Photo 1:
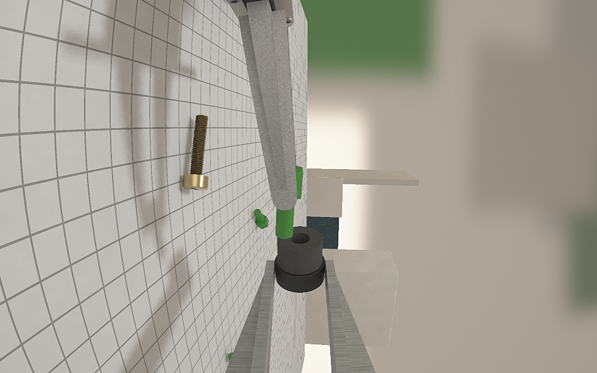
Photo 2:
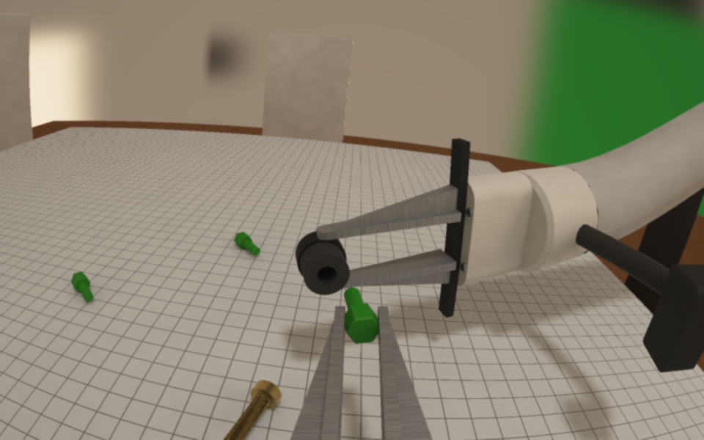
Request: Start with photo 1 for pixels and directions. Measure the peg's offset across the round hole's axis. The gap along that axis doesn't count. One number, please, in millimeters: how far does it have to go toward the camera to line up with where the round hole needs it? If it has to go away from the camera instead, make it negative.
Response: -9.8 mm

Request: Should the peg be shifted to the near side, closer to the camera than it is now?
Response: No

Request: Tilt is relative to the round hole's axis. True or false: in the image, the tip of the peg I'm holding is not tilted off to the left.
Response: False

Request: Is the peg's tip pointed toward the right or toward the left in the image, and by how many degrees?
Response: Toward the left, 3.8°

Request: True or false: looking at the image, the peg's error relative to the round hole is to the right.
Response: False

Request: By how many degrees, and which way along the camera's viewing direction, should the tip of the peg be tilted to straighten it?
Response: 3.9° away from the camera
